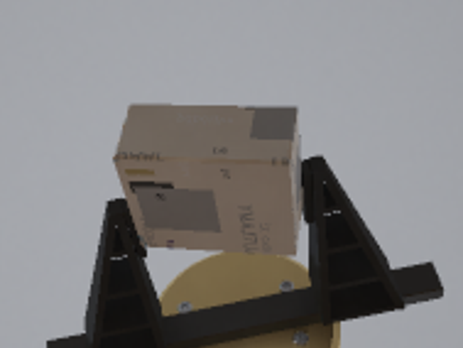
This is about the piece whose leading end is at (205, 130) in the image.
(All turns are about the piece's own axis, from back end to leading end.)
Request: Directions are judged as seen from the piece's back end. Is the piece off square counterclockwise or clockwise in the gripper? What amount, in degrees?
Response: 19° counterclockwise
